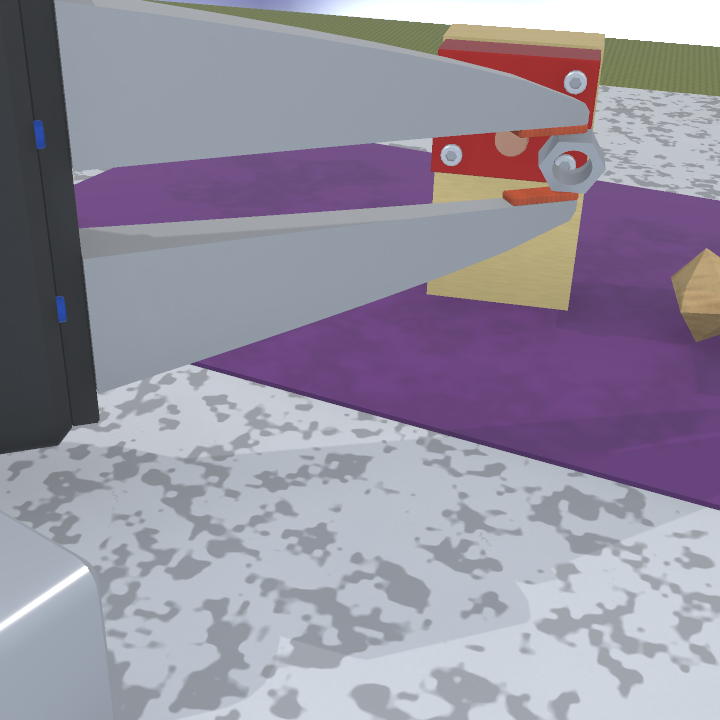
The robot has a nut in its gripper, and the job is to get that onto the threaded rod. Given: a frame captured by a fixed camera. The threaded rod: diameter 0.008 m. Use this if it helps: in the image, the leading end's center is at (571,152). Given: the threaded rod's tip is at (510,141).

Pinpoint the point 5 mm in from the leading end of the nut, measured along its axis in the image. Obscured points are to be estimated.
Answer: (571,163)

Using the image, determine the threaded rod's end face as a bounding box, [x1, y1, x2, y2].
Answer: [494, 124, 527, 156]

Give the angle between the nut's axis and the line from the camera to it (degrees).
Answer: 30°

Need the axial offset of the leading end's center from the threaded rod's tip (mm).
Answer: 5.5 mm

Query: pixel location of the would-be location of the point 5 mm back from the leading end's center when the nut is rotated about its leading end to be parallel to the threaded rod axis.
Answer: (570,159)

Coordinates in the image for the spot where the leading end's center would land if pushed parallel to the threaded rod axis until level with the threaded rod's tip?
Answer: (571,145)

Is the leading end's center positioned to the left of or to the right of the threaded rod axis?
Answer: Right

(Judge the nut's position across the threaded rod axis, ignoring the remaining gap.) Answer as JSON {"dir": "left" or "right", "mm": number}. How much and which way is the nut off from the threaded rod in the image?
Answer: {"dir": "right", "mm": 14.1}

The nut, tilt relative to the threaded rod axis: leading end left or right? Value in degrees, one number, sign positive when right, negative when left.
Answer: -7

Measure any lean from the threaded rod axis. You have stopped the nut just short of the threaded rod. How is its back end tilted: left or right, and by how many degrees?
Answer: Right, 7°

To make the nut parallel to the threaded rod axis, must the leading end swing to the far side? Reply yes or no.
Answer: Yes
